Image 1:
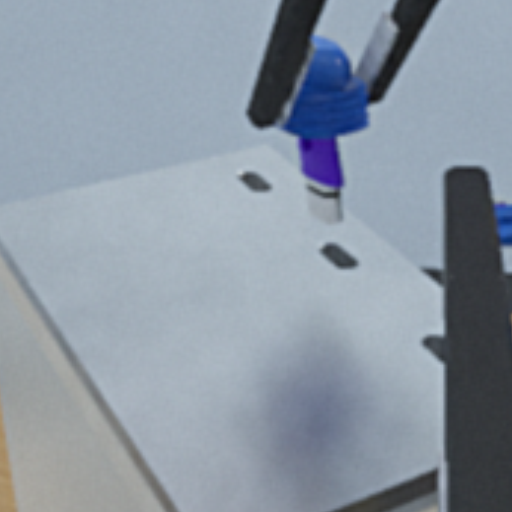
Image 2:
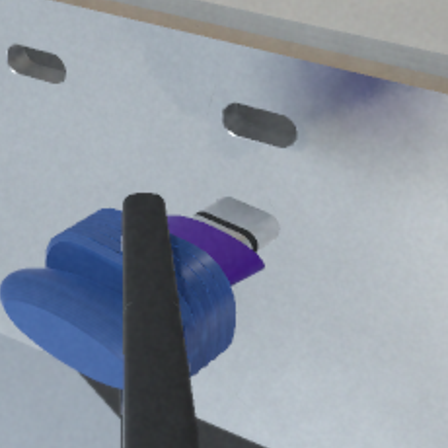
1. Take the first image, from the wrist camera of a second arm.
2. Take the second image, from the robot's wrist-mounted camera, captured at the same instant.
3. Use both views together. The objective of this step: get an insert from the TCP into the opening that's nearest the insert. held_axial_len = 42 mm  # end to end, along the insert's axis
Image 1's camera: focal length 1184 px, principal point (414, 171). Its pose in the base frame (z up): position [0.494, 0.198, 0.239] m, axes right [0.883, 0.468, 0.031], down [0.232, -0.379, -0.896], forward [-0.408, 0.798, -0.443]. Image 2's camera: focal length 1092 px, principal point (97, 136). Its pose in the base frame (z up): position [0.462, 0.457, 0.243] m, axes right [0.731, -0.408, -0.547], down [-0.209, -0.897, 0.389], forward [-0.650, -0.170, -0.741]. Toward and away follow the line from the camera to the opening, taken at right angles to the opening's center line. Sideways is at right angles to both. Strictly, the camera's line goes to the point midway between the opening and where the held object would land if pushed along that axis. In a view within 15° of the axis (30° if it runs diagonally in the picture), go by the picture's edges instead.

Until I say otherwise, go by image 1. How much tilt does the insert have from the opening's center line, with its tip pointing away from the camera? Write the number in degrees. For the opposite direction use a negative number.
-8

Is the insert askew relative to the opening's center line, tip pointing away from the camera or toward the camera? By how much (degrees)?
Toward, 8°

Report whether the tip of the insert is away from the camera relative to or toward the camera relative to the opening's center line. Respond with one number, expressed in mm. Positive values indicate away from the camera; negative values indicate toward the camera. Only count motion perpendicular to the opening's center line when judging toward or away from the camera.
-9.5

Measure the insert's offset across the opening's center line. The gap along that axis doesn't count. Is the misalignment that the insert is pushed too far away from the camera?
No
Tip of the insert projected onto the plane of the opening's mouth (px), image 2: (291, 174)
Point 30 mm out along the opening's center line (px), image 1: (338, 146)
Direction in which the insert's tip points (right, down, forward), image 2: [0.67, -0.35, 0.65]
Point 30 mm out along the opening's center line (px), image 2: (171, 202)

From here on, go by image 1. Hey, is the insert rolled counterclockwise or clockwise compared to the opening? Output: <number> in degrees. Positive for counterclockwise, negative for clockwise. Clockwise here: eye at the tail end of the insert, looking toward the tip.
0
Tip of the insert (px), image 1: (325, 216)
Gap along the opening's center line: 16.3 mm
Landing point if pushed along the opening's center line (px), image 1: (326, 276)
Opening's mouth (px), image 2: (258, 125)
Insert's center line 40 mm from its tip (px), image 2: (78, 334)
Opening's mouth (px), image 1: (338, 256)
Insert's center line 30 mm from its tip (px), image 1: (314, 93)

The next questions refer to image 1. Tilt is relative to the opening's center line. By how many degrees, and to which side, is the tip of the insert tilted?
5° to the right
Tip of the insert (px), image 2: (249, 216)
